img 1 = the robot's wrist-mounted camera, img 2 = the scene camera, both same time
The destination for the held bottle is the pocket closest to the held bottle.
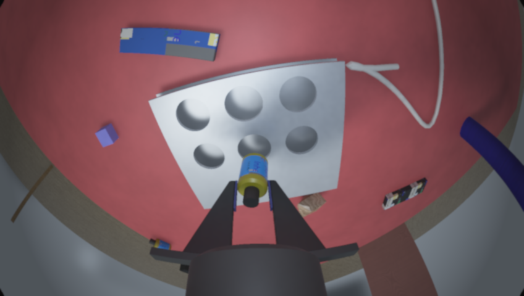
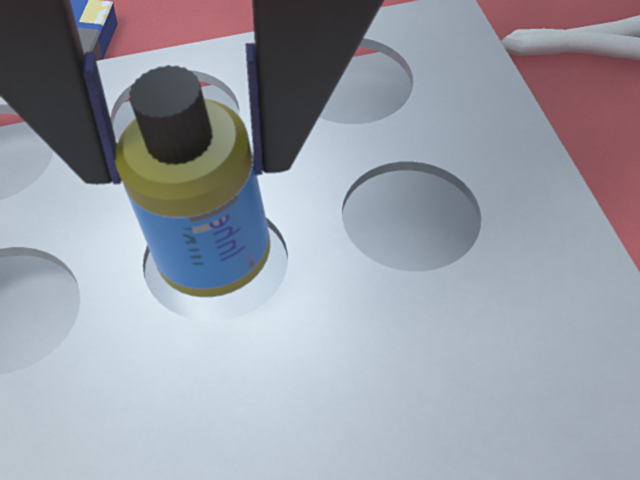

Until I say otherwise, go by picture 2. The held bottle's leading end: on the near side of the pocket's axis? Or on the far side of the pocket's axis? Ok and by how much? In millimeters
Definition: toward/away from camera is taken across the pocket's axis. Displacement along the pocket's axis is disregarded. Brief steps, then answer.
Picture 2: leading end at [214, 253], pocket at [215, 259]
Picture 1: leading end at [255, 162], pocket at [254, 149]
Let g be the gap along the axis, d the offset away from picture 2's camera, and s the offset to the right in picture 2
s ≈ -0.1 mm
In picture 2 it looks 1.2 mm out along the axis: 0.58 g + 0.81 d = 1.2
In picture 1 it looks 12.2 mm out along the axis: 0.57 g - 0.82 d - 0.06 s = 12.2
Solving: g = 11.6 mm, d = -6.8 mm
=> Near side, 6.8 mm
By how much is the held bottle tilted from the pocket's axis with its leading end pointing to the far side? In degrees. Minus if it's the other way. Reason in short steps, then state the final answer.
Leading end at [214, 253]
30 mm back along its center line: [185, 159]
If it were straight, that would be at [200, 157]
The difference has a component of 0.1 px to the far side
At about 4.13 px/mm, that's 0.1 / 4.13 = 0.0 mm
Its tail end leans asin(0.0 / 30) = 0° that way
=> 0
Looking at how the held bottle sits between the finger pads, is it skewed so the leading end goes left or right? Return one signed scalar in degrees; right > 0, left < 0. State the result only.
5
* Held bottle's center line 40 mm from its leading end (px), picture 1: [251, 195]
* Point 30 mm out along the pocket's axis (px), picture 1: [254, 169]
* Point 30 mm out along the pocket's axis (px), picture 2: [203, 170]
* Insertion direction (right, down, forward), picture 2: [-0.01, 0.59, 0.81]
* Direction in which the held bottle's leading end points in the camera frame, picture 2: [0.08, 0.58, 0.81]
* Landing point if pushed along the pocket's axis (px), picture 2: [218, 284]
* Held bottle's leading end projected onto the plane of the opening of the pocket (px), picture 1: [254, 154]
